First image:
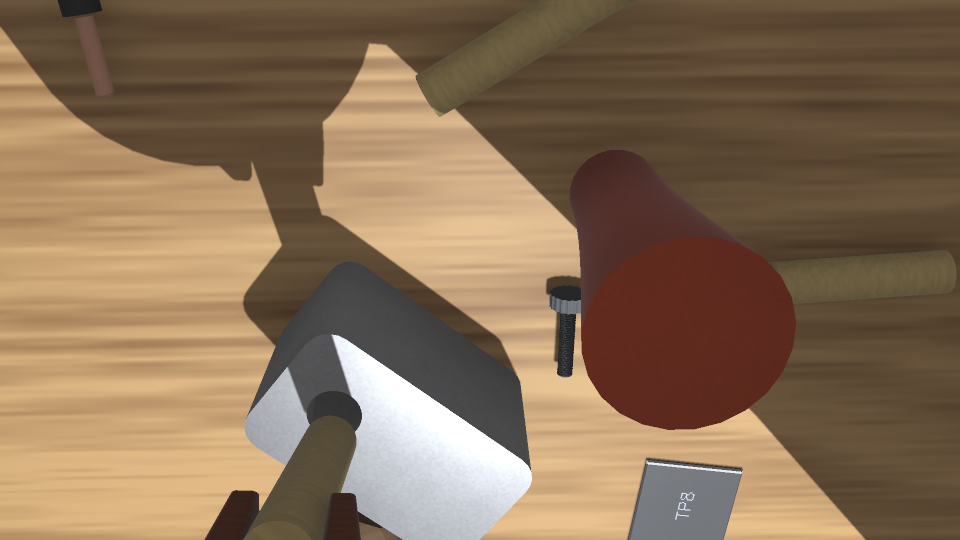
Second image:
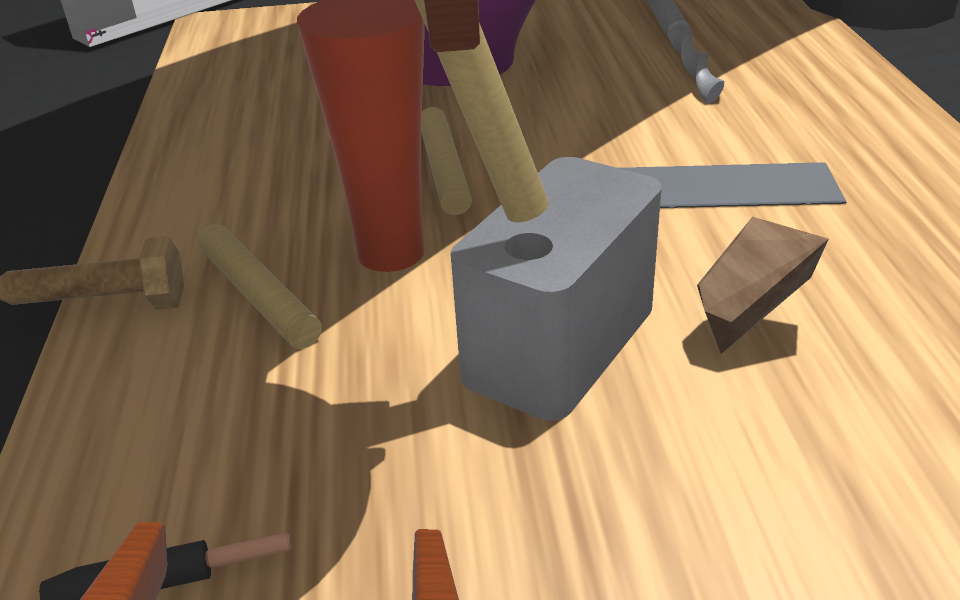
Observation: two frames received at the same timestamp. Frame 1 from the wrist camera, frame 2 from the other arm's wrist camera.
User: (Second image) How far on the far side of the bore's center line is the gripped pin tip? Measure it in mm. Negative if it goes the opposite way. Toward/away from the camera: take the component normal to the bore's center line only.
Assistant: +0.5

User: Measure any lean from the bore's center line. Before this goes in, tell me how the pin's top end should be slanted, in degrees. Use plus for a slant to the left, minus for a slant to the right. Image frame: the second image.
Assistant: -17.9°

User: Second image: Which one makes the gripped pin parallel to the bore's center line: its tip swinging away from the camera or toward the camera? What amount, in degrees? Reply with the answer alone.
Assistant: toward, 0.8 deg
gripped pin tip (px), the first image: [330, 441]
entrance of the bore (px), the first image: [334, 415]
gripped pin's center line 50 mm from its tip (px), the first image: [291, 527]
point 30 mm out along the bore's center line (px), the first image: [313, 500]
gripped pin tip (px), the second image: [527, 208]
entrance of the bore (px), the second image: [528, 246]
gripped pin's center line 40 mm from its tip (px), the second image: [466, 58]
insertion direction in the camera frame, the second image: [0.05, 0.80, 0.60]
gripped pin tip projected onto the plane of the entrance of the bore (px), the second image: [528, 245]
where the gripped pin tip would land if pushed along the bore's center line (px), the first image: [336, 414]

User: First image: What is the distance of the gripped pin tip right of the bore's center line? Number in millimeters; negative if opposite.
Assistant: +0.5

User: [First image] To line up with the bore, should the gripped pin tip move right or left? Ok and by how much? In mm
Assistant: left, 0.5 mm
